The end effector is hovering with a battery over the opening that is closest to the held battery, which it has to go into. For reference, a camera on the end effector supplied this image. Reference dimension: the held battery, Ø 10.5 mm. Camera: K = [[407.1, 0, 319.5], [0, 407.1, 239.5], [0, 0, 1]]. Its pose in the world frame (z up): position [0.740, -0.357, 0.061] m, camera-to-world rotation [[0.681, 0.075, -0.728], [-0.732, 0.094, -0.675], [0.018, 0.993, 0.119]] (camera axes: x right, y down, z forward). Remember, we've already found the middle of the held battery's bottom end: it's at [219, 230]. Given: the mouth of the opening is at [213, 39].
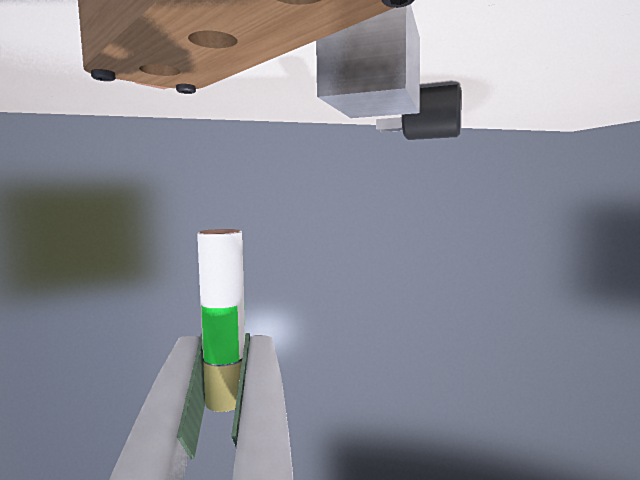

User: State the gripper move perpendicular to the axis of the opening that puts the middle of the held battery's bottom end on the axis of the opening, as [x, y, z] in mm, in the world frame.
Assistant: [-2.2, -1.8, 0.0]

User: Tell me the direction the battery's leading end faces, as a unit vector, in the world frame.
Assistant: [0.01, 0.00, -1.00]

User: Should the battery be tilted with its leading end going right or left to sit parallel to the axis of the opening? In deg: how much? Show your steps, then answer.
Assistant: Leading end at [219, 230]
30 mm back along its center line: [224, 349]
If it were straight, that would be at [225, 350]
The difference has a component of 1.0 px left
At about 4.11 px/mm, that's 1.0 / 4.11 = 0.2 mm
Its rear end leans asin(0.2 / 30) = 0° that way
Final answer: 0°

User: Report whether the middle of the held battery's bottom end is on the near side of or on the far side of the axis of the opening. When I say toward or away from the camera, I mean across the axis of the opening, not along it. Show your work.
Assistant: Leading end at [219, 230], opening at [213, 39]
Gap along the axis ≈ 45.0 mm
Pushed straight in, it lands at [210, 35]
Its miss has a component of 4.5 px to the near side
Scale that way ≈ 1.59 px/mm
Offset = 4.5 / 1.59 = 2.8 mm
Final answer: Near side

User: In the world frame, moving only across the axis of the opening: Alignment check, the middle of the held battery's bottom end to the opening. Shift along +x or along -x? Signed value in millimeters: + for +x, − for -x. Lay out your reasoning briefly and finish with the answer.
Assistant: Move right ≈ 0.5 mm, along [0.49, -0.87, 0.00]
Move to the far side ≈ 2.8 mm, along [-0.87, -0.49, 0.00]
x: 0.5 × 0.49 + 2.8 × -0.87 = -2.2 mm
Final answer: -2.2
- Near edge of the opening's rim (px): [212, 30]
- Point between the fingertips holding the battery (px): [229, 346]
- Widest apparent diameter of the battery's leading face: 43 px
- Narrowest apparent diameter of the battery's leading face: 4 px
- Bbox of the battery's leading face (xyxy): [198, 228, 240, 233]
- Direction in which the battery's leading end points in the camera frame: [-0.01, -0.99, -0.13]
